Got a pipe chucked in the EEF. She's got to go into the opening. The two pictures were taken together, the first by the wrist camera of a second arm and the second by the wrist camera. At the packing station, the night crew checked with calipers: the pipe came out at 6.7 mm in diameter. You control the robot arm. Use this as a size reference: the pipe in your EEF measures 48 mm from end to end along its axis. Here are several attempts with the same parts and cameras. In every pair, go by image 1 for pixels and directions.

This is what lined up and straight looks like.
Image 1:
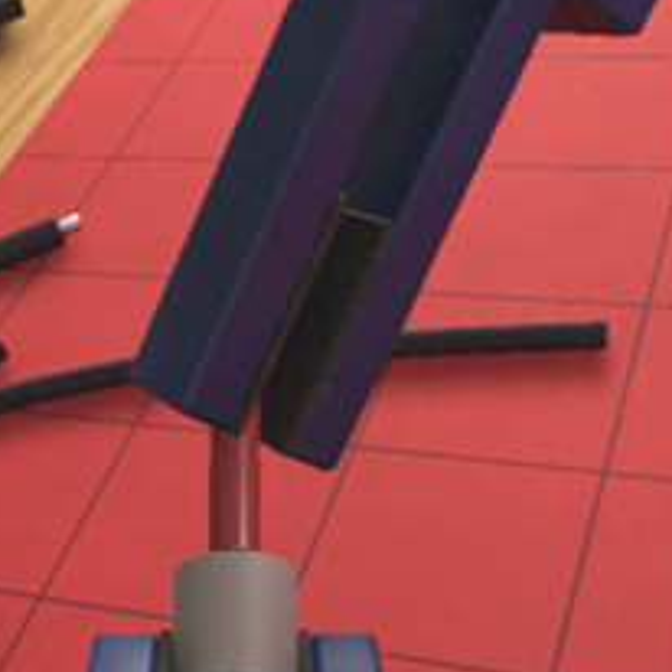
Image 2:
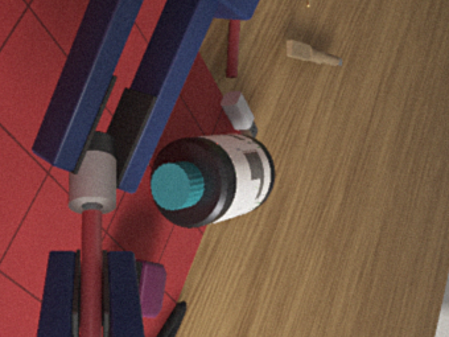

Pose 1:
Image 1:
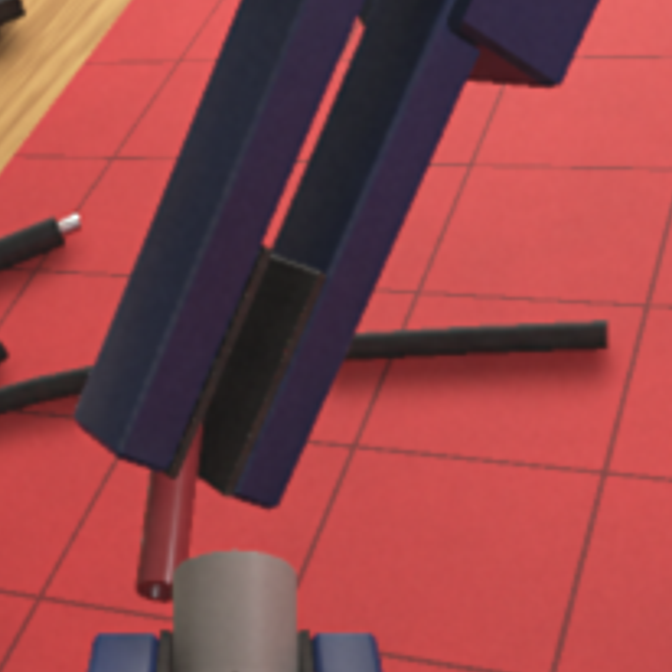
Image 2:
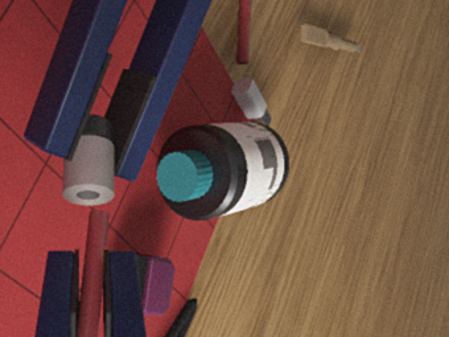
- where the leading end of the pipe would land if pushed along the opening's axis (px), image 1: [159, 600]
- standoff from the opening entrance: 1.2 mm

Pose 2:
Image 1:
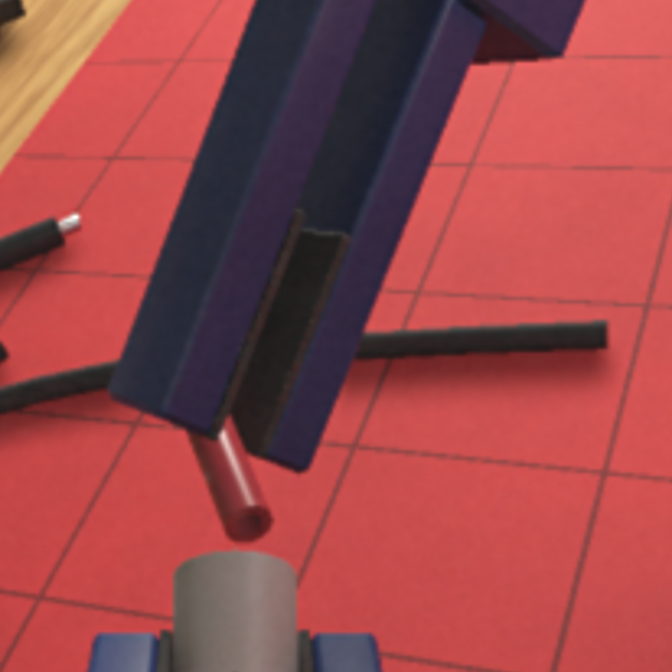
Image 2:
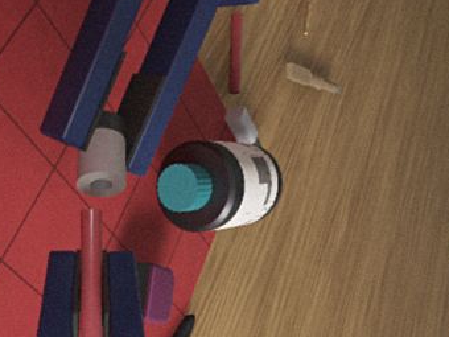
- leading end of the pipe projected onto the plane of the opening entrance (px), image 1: [249, 584]
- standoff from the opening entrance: 8.6 mm

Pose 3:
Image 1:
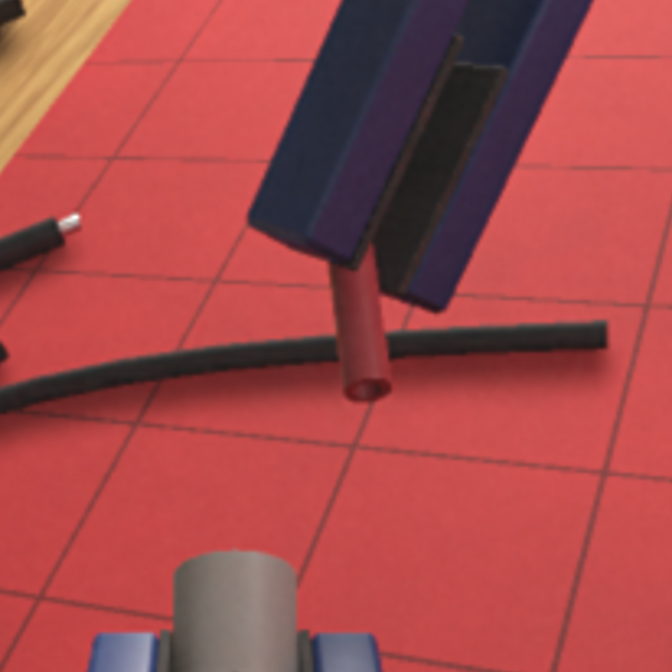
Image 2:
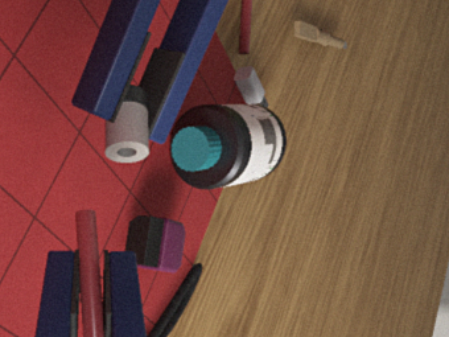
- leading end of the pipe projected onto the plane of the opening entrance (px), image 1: [376, 577]
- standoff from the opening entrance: 28.0 mm

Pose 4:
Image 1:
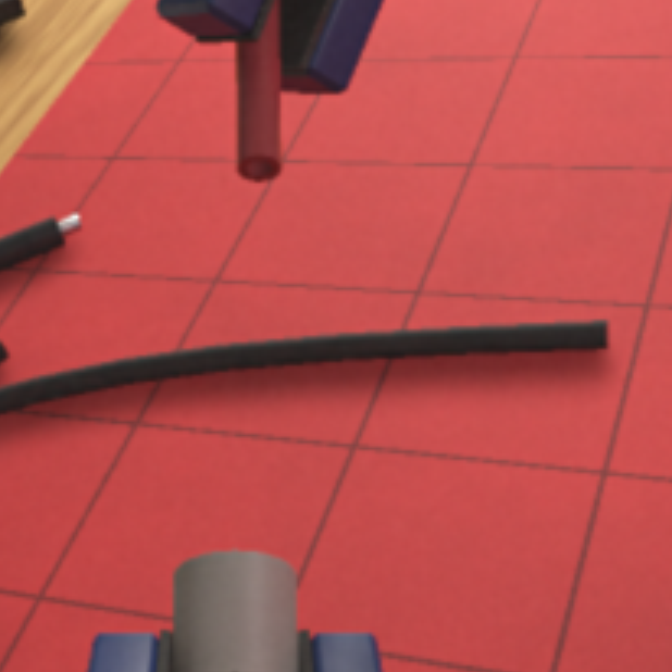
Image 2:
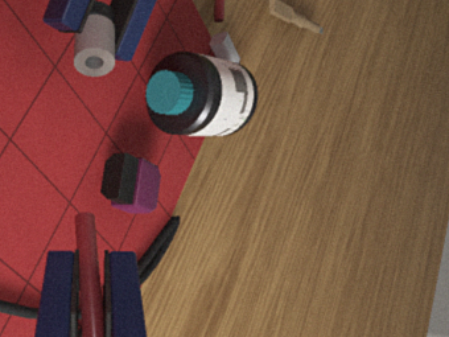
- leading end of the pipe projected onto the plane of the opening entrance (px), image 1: [263, 575]
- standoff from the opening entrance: 66.1 mm

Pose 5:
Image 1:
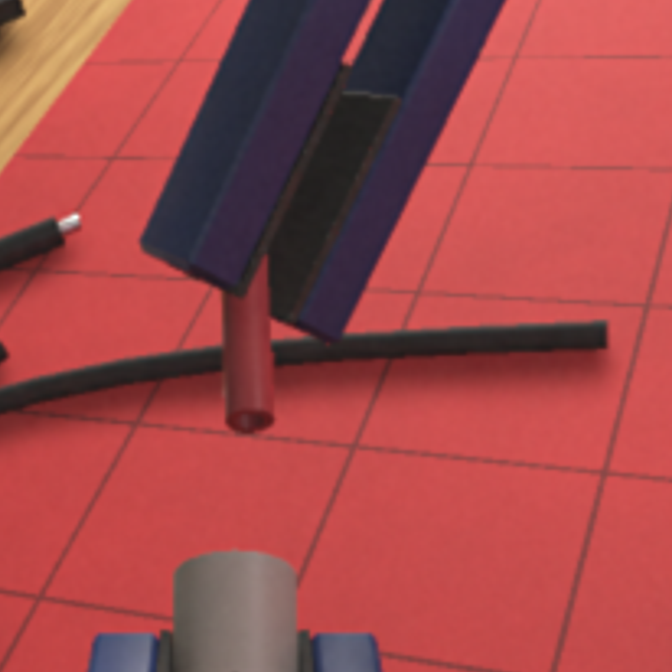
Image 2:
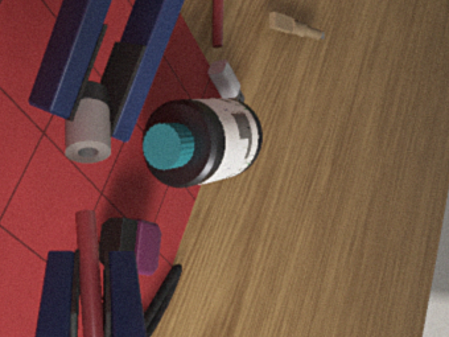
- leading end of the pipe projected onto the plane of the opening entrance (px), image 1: [250, 576]
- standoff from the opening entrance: 22.9 mm
